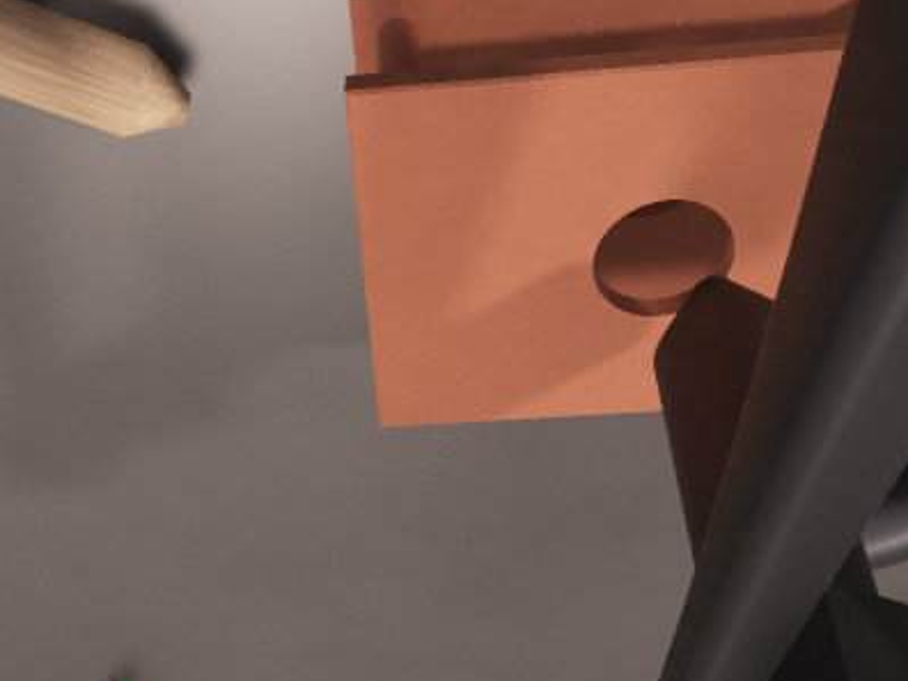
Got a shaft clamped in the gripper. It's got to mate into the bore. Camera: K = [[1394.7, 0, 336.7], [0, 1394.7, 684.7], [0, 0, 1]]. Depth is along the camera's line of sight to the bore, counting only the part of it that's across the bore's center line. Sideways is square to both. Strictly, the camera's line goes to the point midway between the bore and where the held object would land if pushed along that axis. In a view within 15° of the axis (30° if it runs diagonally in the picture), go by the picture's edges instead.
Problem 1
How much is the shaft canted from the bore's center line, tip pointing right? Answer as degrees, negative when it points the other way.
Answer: -1.4
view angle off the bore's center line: 38.2°
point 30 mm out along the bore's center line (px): (695,435)
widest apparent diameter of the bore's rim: 146 px
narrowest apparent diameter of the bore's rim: 112 px
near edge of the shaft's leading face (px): (709,277)
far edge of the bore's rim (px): (674,313)
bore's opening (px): (663,260)
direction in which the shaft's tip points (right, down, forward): [-0.02, -0.83, 0.56]
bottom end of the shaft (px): (711,293)

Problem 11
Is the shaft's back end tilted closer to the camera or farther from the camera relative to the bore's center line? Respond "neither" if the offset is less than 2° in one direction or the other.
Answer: farther
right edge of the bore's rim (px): (734,241)
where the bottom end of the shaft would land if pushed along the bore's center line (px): (703,255)
